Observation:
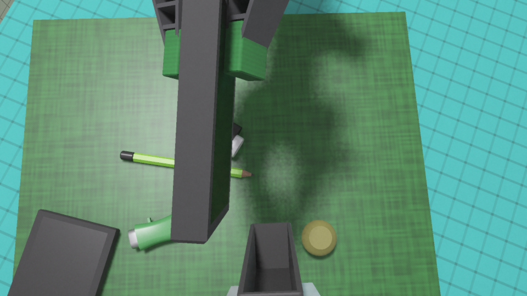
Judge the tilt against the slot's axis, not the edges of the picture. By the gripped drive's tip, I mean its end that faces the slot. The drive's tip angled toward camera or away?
toward

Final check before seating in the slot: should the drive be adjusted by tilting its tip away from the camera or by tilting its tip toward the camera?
It should be adjusted by tilting its tip 4° away from the camera.

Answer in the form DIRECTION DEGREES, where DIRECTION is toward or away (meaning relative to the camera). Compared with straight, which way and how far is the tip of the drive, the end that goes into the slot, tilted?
toward 4

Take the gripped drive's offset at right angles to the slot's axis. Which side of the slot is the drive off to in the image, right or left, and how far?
Left, 22.6 mm

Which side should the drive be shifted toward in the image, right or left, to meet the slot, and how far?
Right, 22.6 mm

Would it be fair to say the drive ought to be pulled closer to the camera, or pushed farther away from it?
pulled

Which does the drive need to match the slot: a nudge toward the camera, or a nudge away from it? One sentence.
It needs a nudge toward the camera.

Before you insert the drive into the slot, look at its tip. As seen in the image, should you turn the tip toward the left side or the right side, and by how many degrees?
The right side, 6 degrees
